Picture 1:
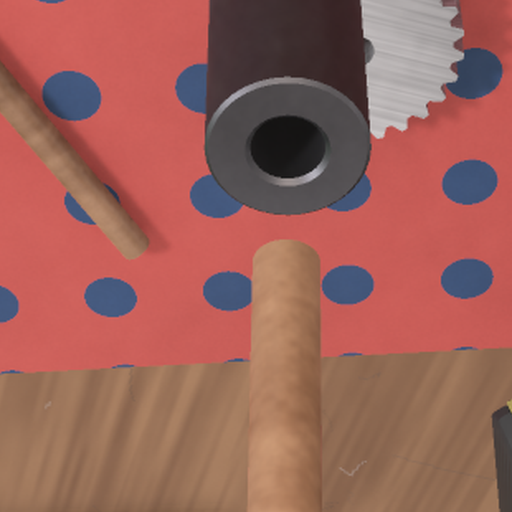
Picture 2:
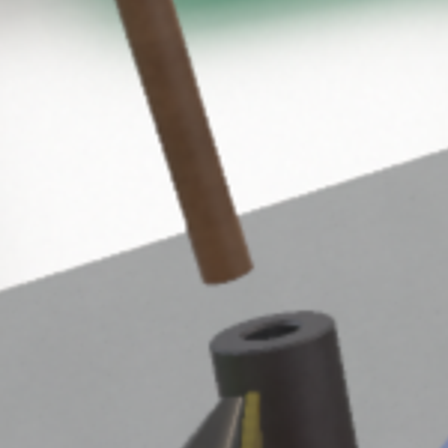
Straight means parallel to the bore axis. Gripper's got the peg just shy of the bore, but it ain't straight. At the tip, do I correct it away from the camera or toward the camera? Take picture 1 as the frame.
Away
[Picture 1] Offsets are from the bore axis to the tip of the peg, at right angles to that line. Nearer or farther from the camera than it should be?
farther
